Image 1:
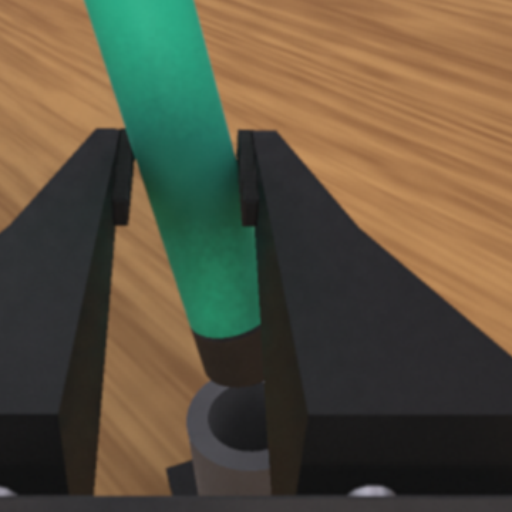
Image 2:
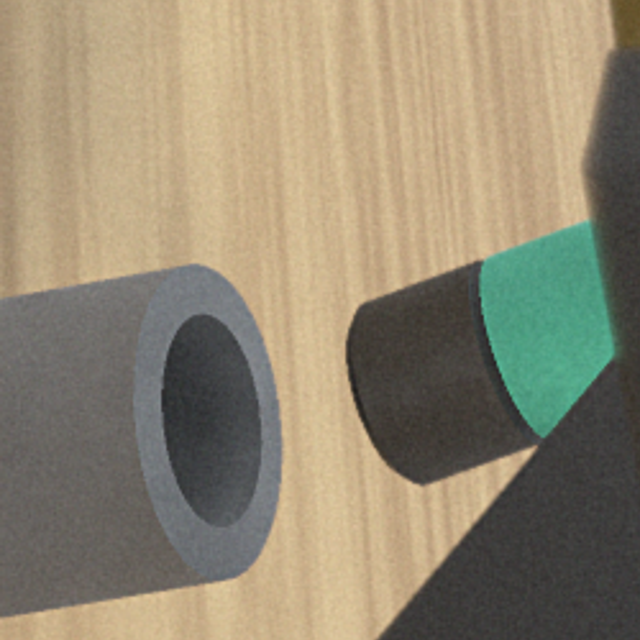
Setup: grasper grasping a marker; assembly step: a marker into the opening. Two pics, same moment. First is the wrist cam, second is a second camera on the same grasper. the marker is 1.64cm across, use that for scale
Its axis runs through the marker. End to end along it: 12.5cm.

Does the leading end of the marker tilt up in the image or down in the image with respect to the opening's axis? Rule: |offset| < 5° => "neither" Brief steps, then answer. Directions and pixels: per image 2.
Leading end at x=387, y=396
10 mm back along its center line: x=495, y=356
If it were straight, that would be at x=501, y=376
The difference has a component of 20.5 px up in the image
At about 11.89 px/mm, that's 20.5 / 11.89 = 1.7 mm
Its tail end leans asin(1.7 / 10) = 10° that way, so its leading end points down in the image
Answer: Down

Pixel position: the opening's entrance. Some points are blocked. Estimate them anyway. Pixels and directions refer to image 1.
x=252, y=415

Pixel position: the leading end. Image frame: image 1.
x=246, y=361

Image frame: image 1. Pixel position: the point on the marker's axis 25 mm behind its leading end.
x=214, y=253

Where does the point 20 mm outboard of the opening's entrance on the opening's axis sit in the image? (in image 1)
x=244, y=341

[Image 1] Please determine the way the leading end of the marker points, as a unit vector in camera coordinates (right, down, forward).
[0.25, 0.88, 0.41]

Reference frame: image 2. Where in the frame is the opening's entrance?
x=214, y=419

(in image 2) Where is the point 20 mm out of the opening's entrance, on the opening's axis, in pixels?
x=438, y=380

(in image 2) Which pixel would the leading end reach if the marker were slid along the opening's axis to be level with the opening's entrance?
x=212, y=426

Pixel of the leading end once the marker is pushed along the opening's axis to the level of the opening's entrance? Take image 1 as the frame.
x=252, y=418
